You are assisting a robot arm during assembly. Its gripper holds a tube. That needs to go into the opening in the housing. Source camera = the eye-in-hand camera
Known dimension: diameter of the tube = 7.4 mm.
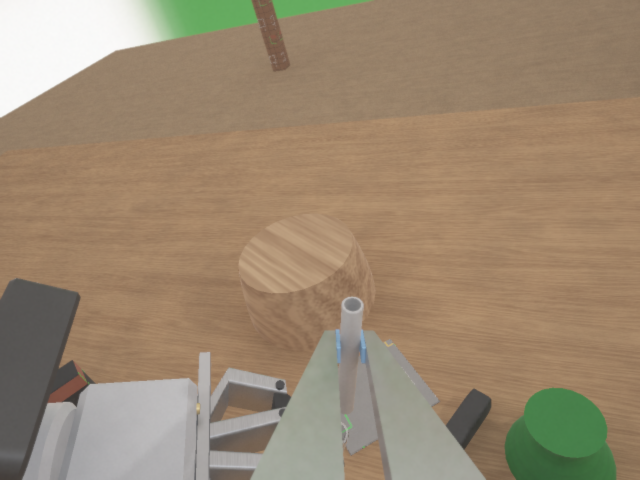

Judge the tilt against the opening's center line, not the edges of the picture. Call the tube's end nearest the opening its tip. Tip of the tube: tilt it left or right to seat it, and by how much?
Left by 7°
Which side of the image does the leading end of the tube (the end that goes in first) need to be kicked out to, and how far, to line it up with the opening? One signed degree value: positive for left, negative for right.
7°
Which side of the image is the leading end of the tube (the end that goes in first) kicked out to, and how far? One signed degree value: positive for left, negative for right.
-7°
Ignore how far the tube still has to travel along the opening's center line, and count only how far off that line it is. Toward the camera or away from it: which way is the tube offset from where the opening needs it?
Away
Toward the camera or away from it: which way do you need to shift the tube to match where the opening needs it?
Toward
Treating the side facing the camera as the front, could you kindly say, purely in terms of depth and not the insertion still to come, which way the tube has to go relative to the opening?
Toward the front
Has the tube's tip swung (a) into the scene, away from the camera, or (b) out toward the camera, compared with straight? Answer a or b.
a
